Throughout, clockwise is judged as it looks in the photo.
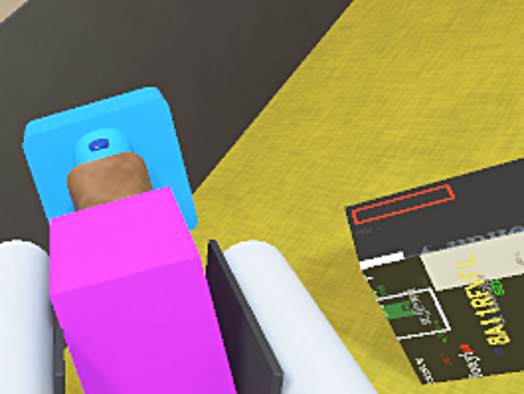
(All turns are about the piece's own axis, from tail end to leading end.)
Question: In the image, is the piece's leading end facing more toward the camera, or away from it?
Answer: away
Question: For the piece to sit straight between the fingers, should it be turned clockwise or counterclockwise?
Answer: clockwise
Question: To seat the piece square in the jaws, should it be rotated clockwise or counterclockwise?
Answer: clockwise
